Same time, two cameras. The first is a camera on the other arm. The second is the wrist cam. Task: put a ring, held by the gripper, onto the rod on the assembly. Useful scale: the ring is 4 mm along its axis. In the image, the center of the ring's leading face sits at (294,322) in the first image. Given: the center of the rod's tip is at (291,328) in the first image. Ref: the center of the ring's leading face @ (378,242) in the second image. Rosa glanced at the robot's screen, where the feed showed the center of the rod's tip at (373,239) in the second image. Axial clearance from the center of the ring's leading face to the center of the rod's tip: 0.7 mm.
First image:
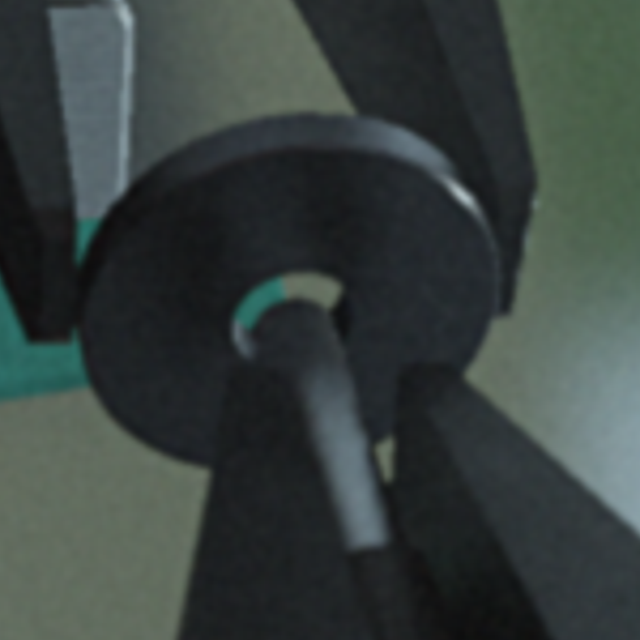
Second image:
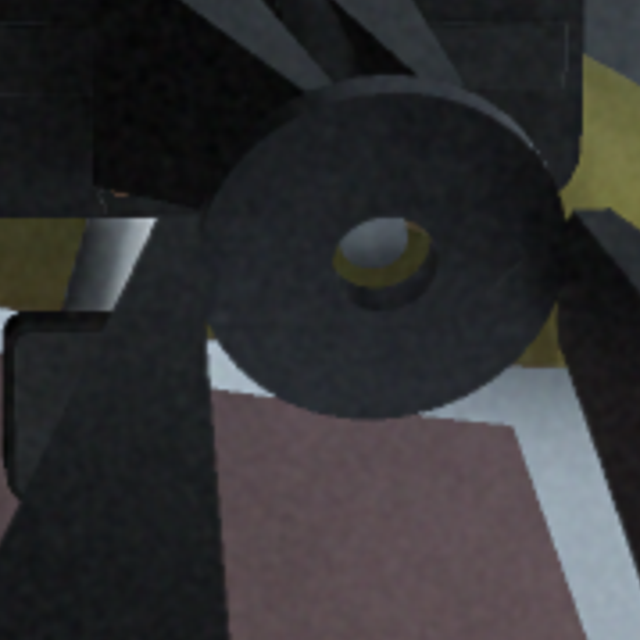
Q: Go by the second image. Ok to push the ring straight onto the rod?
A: Yes. It's lined up and straight, so guide it straight on.
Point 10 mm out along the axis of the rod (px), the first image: (266,250)
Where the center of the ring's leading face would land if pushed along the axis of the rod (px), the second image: (377,239)
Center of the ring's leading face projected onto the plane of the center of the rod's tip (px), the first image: (295,328)
